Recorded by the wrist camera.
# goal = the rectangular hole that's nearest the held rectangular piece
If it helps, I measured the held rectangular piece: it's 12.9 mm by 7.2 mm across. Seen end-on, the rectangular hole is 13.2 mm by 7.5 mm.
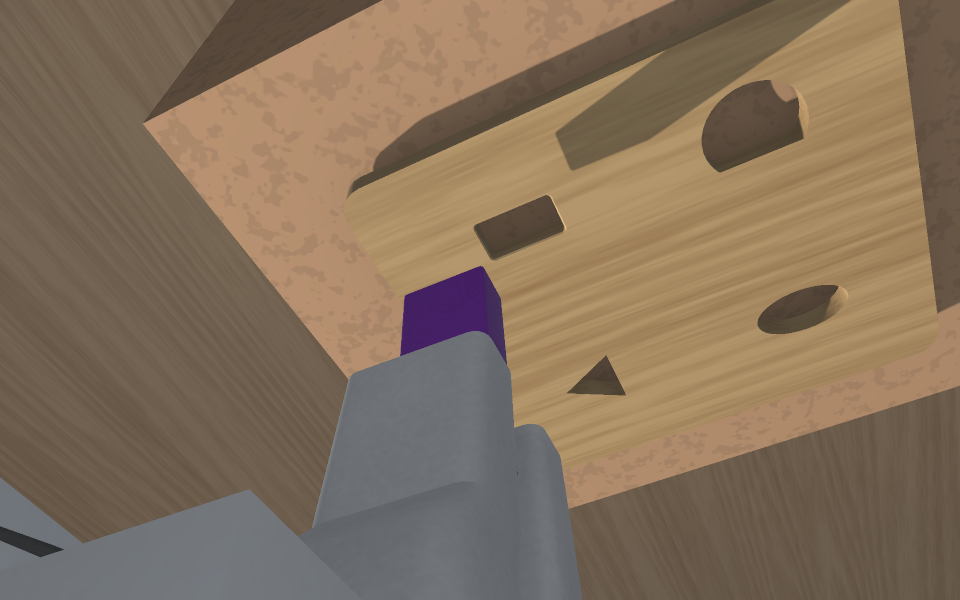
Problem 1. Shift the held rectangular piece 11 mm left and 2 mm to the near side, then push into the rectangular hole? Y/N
No. That move goes the wrong way. Move the held rectangular piece 11 mm right and 2 mm to the near side. Then guide it straight in.
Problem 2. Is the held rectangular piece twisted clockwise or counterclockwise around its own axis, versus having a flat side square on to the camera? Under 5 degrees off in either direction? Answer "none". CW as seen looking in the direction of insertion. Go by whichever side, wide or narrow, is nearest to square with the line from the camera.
counterclockwise
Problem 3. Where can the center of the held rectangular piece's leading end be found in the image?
(452, 298)
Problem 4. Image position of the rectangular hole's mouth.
(520, 228)
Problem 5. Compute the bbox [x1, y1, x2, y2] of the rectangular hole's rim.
[473, 194, 566, 260]
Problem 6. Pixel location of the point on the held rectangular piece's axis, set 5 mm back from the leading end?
(453, 319)
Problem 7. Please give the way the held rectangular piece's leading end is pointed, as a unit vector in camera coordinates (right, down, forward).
[-0.04, -0.61, 0.79]
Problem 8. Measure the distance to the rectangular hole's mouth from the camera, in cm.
12.4 cm
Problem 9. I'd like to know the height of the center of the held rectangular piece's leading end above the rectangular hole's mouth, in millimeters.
15
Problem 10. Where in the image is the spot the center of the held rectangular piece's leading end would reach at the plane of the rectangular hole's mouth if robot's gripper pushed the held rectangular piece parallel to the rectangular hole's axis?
(452, 243)
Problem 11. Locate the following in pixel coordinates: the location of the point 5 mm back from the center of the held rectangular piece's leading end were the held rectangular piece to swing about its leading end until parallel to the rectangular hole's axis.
(453, 319)
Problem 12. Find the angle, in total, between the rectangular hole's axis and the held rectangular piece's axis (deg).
0
